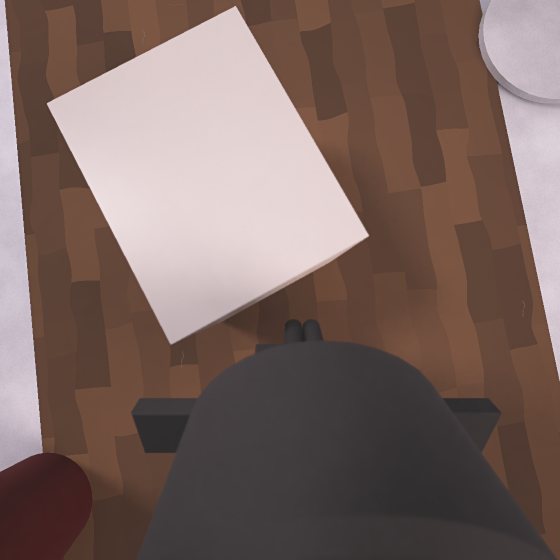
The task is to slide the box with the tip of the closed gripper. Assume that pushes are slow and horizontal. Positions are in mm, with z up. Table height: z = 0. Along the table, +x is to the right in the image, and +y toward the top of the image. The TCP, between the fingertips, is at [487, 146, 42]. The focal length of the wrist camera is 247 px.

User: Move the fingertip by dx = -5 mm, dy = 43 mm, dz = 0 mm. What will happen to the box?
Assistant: It slides, and turns counterclockwise by about 5° (seen from above).
